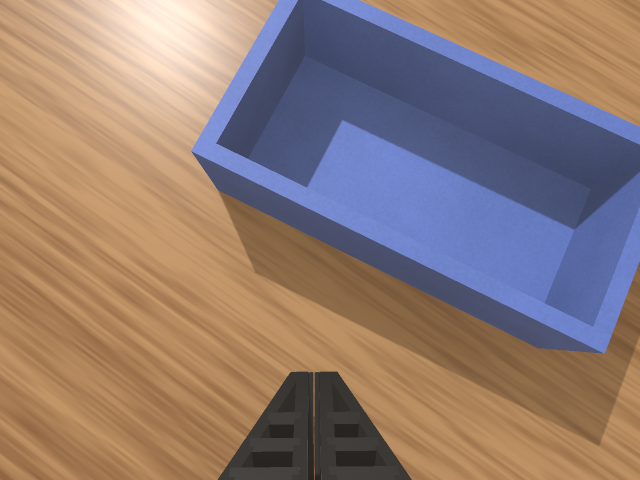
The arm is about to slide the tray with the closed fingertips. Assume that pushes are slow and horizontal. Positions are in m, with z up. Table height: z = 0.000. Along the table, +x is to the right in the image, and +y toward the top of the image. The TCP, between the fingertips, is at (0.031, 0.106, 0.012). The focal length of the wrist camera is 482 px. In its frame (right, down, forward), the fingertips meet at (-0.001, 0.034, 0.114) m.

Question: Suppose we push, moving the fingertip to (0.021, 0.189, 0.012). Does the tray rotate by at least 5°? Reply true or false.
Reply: true

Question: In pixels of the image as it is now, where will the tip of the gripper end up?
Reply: (278, 64)

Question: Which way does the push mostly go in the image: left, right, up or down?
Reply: up

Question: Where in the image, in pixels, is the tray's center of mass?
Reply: (420, 175)

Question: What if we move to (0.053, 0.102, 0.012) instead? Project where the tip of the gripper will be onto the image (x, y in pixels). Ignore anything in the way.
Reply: (408, 403)

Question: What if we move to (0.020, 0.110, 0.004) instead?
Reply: (272, 368)

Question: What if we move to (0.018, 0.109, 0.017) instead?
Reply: (256, 373)
